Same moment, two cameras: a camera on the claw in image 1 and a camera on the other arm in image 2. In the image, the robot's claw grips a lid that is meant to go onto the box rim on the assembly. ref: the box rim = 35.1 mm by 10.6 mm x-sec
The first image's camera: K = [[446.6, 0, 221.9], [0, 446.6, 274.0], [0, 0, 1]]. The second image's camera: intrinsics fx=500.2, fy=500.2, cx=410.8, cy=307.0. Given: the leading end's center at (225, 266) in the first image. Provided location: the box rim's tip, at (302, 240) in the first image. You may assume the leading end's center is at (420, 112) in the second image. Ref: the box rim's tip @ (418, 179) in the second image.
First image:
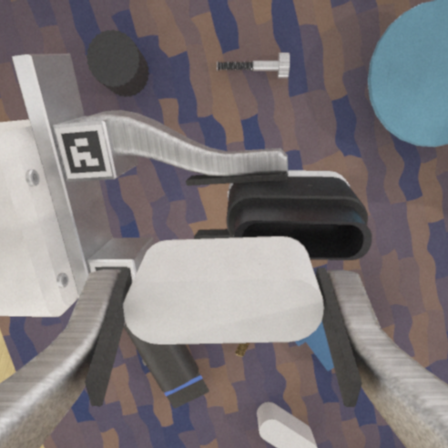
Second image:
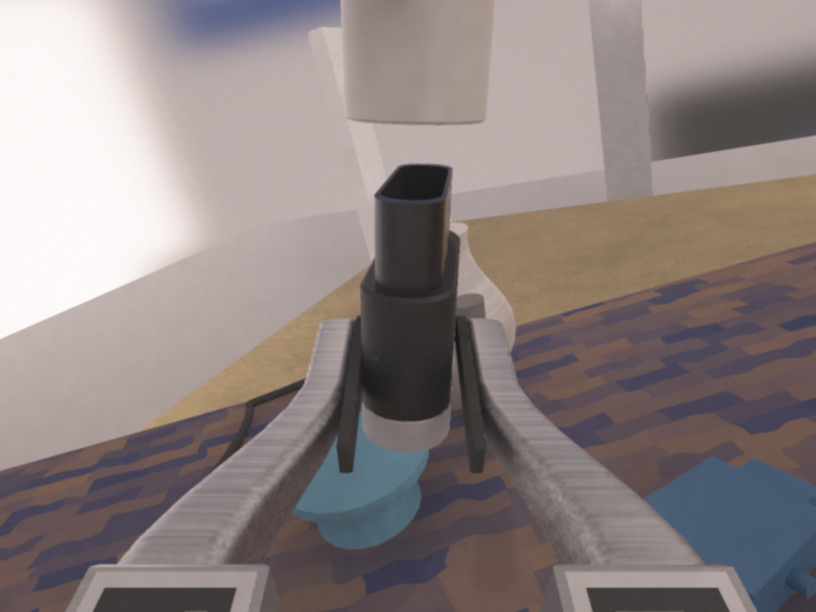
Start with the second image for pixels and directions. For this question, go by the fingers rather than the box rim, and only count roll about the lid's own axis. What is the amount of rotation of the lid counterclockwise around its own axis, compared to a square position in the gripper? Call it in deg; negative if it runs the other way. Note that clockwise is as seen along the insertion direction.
3

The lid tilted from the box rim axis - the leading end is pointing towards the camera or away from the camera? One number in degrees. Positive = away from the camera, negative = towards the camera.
0

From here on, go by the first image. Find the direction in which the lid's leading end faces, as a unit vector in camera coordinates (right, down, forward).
[0.03, -0.45, 0.89]

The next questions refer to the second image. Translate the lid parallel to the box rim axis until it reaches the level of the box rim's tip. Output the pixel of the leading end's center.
(418, 207)

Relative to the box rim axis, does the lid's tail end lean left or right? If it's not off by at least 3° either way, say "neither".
neither

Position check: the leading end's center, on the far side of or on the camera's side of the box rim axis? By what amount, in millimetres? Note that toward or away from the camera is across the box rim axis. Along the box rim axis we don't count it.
Camera's side, 19.3 mm

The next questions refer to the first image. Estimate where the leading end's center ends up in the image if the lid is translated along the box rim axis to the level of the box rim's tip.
(227, 246)

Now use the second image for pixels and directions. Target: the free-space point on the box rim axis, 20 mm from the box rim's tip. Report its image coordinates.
(421, 46)

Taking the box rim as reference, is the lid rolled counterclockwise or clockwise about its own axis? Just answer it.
Counterclockwise

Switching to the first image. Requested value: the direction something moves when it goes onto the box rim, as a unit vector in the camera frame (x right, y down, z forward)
[0.04, -0.45, 0.89]

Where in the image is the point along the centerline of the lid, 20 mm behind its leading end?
(222, 310)

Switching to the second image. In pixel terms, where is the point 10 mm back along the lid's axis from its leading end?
(422, 19)

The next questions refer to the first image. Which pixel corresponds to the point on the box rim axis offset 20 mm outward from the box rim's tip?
(313, 276)

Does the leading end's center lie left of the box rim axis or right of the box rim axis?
Left

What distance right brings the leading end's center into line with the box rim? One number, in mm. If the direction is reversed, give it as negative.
19.3
